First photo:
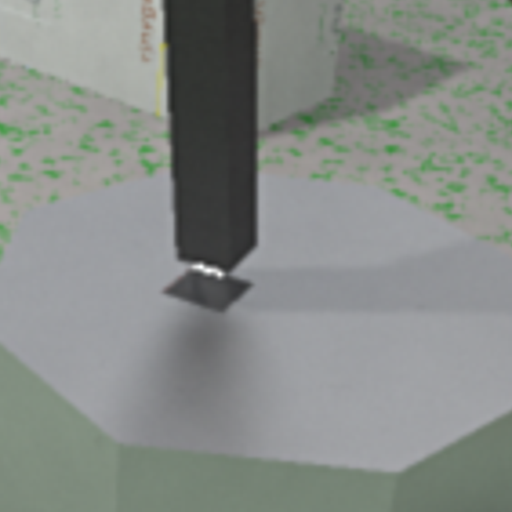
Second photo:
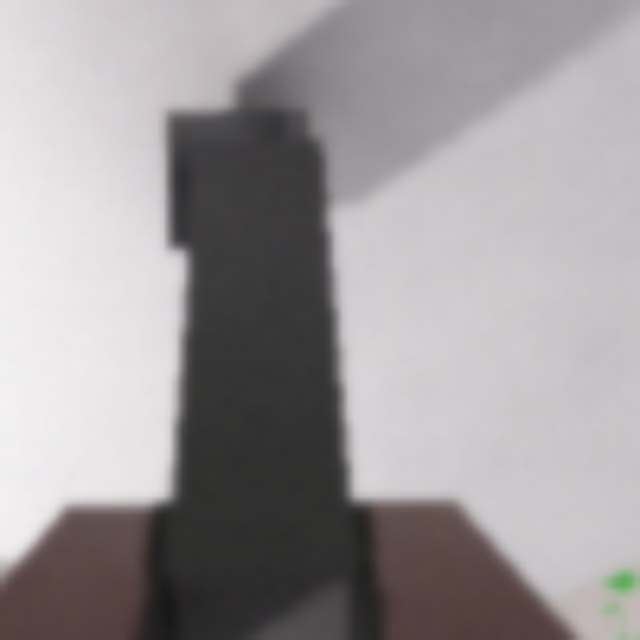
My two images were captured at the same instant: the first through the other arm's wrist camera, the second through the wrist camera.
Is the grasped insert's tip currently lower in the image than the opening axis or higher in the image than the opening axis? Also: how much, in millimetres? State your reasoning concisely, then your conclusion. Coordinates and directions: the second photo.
Leading end at [259, 198], opening at [238, 180]
Gap along the axis ≈ 7.1 mm
Pushed straight in, it lands at [253, 179]
Its miss has a component of 0.5 px toward the top of the picture
Scale that way ≈ 11.48 px/mm
Offset = 0.5 / 11.48 = 0.0 mm
=> 0.0 mm
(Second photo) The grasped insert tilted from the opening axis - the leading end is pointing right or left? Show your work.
Leading end at [259, 198]
50 mm back along its center line: [260, 438]
If it were straight, that would be at [309, 375]
The difference has a component of 47.6 px left
At about 15.34 px/mm, that's 47.6 / 15.34 = 3.1 mm
Its tail end leans asin(3.1 / 50) = 4° that way, so its leading end points right
=> Right
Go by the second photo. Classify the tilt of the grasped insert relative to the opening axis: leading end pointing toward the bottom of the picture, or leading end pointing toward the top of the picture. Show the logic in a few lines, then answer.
Leading end at [259, 198]
50 mm back along its center line: [260, 438]
If it were straight, that would be at [309, 375]
The difference has a component of 63.8 px toward the bottom of the picture
At about 14.64 px/mm, that's 63.8 / 14.64 = 4.4 mm
Its tail end leans asin(4.4 / 50) = 5° that way, so its leading end points toward the top of the picture
=> Up
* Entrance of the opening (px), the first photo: [208, 288]
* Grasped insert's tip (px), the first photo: [217, 255]
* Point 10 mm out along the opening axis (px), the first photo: [211, 238]
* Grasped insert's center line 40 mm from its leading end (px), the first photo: [210, 32]
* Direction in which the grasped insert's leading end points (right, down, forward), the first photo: [-0.01, 0.81, 0.59]
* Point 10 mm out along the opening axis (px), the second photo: [245, 207]
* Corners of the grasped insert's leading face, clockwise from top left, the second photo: [201, 144], [316, 143], [315, 251], [203, 252]
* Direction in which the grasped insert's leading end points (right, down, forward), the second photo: [0.03, -0.40, 0.92]
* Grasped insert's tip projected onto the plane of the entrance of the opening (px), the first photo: [214, 290]
